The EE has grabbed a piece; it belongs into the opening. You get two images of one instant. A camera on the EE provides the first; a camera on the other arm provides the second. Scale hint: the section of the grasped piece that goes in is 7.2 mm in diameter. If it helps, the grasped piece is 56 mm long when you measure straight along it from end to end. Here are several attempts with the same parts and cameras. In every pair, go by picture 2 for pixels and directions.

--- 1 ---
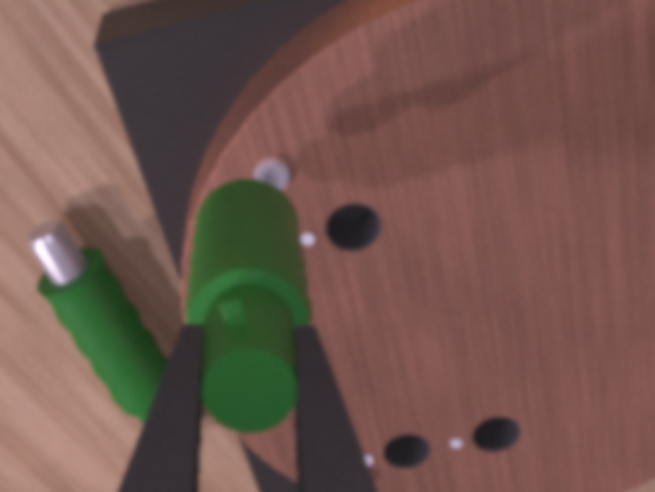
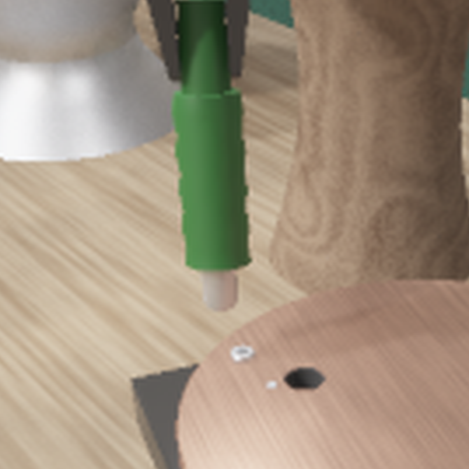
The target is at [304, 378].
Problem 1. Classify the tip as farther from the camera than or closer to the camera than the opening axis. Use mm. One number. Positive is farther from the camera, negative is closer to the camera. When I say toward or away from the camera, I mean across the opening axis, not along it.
9.8

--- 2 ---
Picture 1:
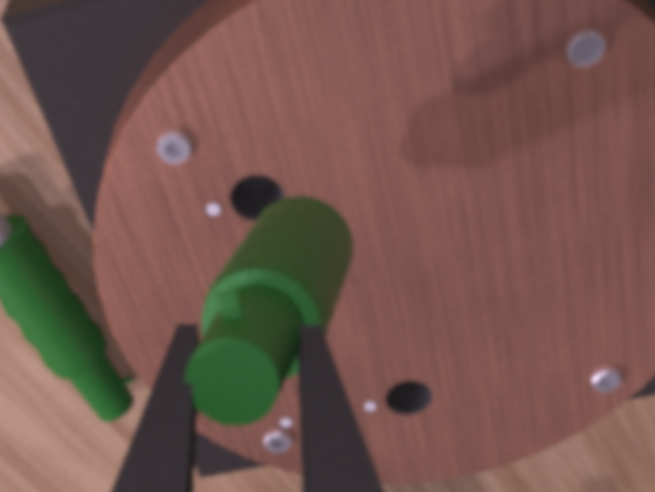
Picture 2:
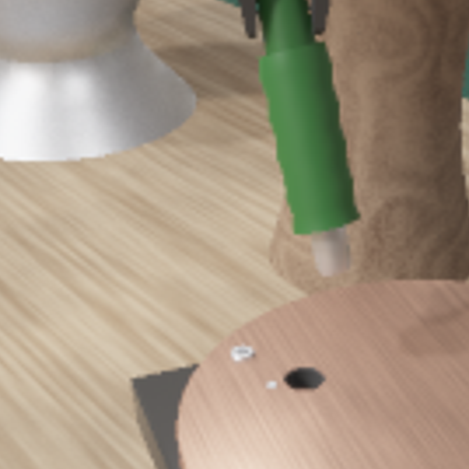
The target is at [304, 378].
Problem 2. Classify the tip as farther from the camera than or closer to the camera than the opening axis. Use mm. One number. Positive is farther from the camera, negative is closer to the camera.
8.2

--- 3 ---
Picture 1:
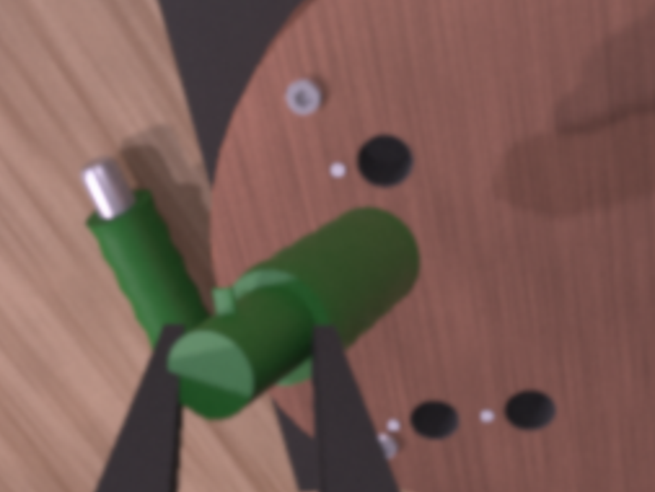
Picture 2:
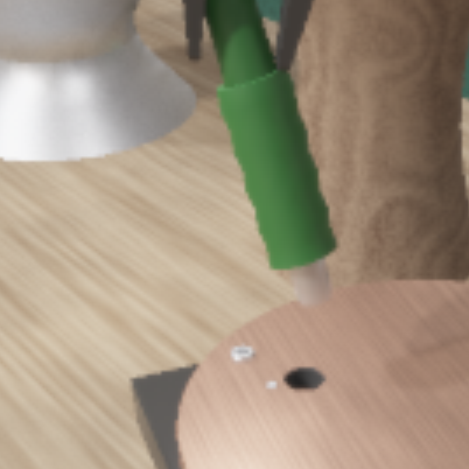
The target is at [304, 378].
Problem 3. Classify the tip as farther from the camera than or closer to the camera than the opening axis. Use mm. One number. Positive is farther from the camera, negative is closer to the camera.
-3.0

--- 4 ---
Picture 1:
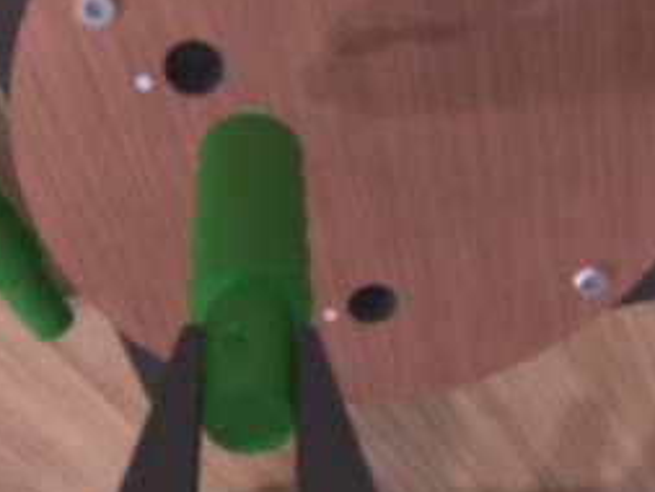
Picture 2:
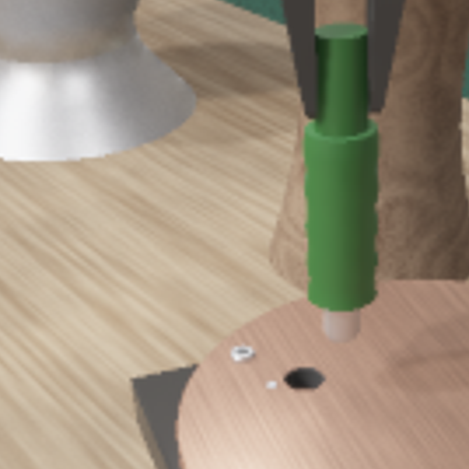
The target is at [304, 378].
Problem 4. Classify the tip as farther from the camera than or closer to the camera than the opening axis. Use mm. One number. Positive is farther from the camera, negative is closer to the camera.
-1.4
